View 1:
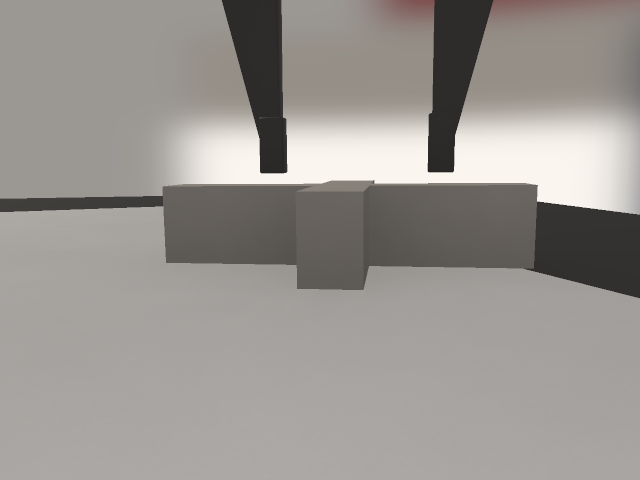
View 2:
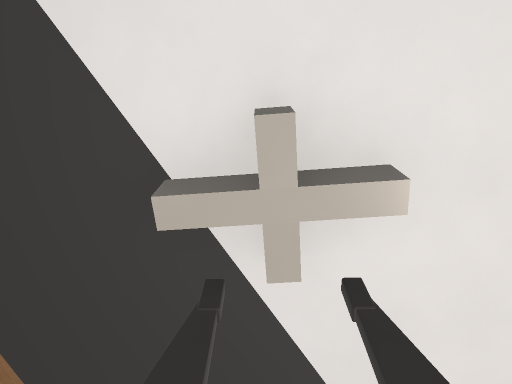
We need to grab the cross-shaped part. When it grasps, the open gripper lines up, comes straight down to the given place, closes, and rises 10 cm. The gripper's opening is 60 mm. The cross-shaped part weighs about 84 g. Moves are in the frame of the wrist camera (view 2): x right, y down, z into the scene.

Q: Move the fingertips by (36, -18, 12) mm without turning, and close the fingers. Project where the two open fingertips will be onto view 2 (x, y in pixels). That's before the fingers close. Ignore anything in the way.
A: (292, 246) and (401, 245)

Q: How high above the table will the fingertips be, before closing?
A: 12 mm

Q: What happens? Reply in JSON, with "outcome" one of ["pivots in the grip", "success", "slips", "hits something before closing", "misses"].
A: {"outcome": "hits something before closing"}

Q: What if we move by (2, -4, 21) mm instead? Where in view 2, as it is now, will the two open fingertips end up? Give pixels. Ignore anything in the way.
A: (232, 268) and (336, 267)
